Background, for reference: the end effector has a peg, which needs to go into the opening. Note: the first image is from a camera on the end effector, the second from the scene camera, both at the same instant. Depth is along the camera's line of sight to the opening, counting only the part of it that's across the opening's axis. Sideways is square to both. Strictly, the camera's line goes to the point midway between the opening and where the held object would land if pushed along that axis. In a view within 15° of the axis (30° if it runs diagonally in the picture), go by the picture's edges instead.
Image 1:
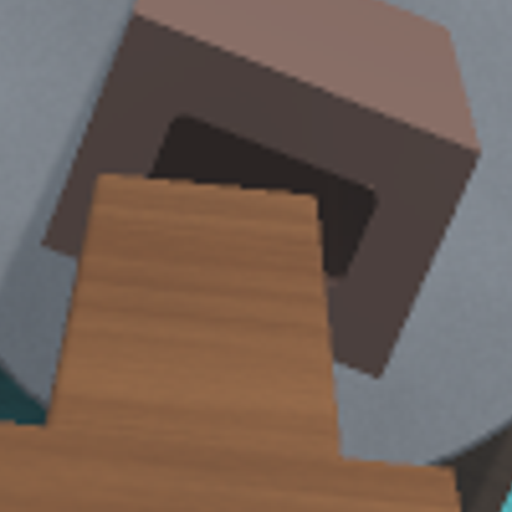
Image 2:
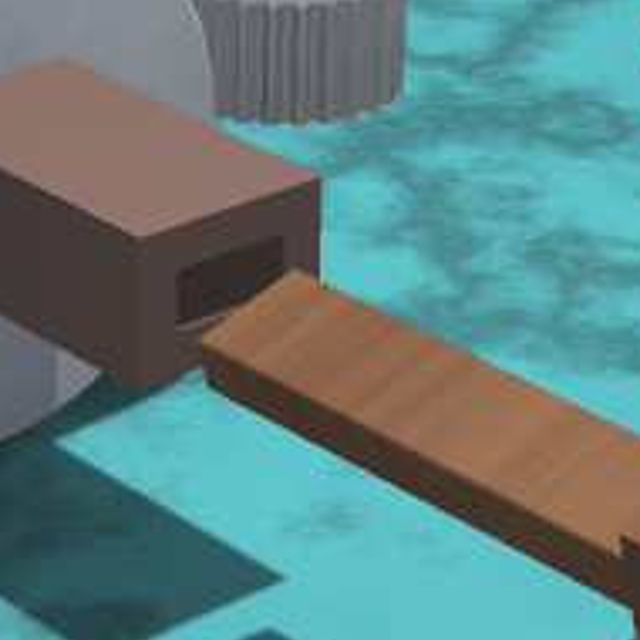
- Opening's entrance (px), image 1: (258, 199)
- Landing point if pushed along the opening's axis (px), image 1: (206, 206)
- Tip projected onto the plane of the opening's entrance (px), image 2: (208, 305)
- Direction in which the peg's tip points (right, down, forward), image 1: [0.01, -0.32, 0.95]
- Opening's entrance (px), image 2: (231, 282)
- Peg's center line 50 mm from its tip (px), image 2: (557, 482)
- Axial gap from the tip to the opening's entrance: 8 mm
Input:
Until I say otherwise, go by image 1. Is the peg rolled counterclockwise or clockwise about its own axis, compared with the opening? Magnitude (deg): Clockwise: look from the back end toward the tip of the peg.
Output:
Counterclockwise, 16°
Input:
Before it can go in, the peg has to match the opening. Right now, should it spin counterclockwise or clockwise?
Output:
clockwise
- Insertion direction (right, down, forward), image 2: [-0.69, -0.24, 0.68]
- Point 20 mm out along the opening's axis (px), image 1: (252, 271)
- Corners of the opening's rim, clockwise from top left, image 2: (177, 270), (285, 232), (284, 293), (176, 333)
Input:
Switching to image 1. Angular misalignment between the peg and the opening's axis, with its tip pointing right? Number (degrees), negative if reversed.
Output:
-2
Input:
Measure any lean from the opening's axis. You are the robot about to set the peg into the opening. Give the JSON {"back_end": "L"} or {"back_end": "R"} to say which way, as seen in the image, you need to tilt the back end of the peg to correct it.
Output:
{"back_end": "L"}
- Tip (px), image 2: (253, 328)
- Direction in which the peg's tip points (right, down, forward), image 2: [-0.72, -0.25, 0.65]
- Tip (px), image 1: (201, 234)
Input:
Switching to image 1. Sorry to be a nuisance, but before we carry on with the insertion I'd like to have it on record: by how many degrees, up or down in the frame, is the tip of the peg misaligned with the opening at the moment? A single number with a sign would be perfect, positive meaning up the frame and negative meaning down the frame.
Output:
+2°
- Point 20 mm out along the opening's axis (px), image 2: (340, 337)
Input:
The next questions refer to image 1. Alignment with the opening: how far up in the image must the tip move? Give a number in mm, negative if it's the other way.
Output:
1
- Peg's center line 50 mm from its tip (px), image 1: (187, 493)
